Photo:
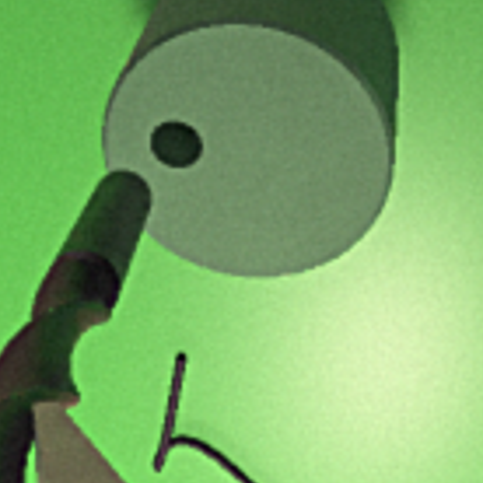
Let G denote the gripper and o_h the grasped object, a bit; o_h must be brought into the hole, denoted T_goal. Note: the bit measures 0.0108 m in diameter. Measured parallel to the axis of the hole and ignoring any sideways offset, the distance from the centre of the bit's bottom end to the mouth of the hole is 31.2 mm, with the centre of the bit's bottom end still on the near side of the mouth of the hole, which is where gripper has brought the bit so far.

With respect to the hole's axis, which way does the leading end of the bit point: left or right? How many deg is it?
0 deg
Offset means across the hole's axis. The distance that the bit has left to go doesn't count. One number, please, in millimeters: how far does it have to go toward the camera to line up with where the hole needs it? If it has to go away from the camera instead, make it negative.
-4.5 mm
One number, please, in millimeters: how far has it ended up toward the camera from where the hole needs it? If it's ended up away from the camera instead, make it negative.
+4.5 mm
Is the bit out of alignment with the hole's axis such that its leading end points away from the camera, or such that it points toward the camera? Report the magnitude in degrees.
19 deg away
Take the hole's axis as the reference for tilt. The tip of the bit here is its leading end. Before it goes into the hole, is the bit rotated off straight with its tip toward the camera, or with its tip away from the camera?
It's rotated with its tip away from the camera.
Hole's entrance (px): (176, 144)
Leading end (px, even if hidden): (123, 197)
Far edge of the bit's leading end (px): (114, 217)
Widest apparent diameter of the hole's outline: 54 px
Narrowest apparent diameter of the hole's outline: 46 px
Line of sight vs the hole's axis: 32 deg
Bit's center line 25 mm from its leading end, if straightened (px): (87, 276)
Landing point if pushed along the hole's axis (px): (159, 117)
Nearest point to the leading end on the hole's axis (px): (142, 227)
